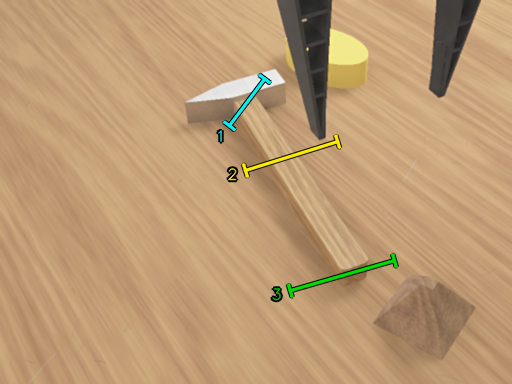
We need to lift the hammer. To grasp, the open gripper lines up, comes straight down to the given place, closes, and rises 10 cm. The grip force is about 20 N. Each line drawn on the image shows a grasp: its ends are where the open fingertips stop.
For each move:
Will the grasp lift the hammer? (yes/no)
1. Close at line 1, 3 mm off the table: yes
